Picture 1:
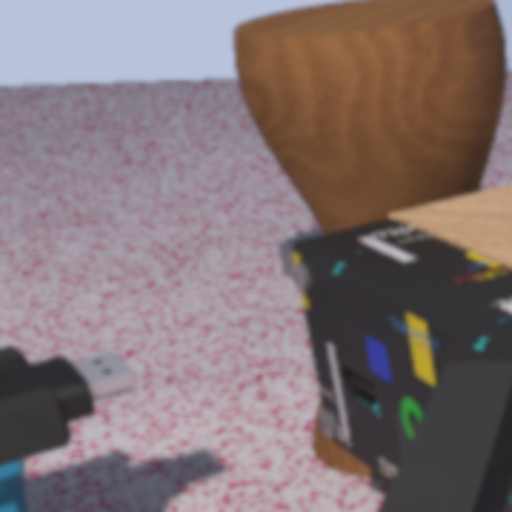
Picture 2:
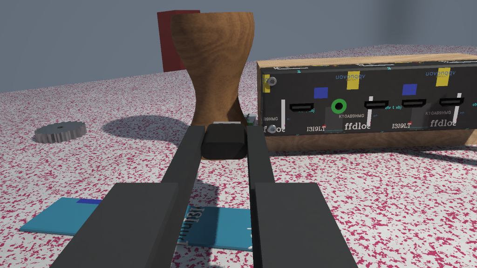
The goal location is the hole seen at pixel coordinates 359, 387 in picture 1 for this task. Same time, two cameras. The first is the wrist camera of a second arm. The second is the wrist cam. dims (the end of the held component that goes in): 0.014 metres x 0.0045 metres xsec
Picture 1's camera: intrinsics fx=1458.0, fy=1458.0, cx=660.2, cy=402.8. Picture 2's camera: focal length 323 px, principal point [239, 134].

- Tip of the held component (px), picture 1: [127, 371]
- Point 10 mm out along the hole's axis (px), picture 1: [307, 403]
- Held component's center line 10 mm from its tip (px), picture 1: [74, 385]
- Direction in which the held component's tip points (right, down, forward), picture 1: [0.82, -0.29, 0.50]
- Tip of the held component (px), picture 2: [227, 125]
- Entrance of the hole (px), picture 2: [301, 107]
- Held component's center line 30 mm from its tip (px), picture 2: [224, 145]
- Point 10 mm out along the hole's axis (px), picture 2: [304, 111]
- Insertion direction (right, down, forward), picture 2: [0.00, -0.32, 0.95]
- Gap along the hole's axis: 29.2 mm
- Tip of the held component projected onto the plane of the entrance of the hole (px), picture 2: [229, 111]
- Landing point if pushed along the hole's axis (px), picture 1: [271, 331]
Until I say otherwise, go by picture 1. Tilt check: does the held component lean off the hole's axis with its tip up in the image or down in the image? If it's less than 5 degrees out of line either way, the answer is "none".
none
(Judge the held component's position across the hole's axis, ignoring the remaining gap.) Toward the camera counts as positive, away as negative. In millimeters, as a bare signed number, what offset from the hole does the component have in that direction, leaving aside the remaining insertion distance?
-41.8
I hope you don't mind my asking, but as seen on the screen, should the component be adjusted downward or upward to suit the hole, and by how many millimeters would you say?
Downward, 14.8 mm
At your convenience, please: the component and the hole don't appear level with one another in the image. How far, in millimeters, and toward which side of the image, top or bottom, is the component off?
Toward the top, 14.8 mm
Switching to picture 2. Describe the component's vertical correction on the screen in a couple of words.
Move it up
